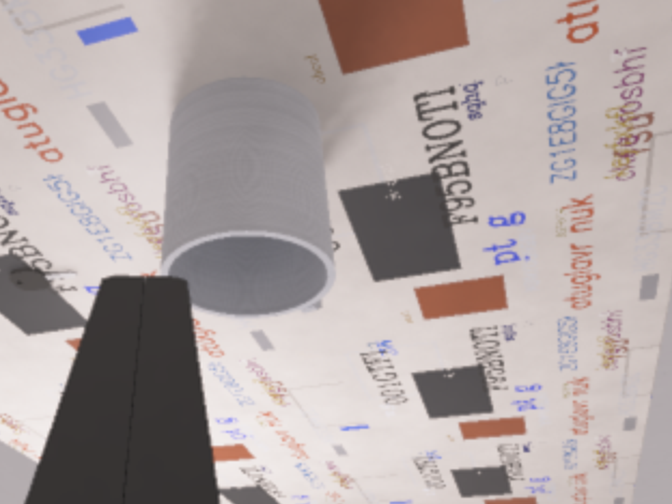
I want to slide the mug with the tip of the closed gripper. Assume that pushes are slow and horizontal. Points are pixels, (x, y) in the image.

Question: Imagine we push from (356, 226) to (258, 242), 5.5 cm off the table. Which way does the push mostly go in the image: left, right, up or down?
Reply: left

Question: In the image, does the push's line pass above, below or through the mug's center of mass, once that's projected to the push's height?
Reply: Below it

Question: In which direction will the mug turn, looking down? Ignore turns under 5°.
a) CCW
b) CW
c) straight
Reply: b
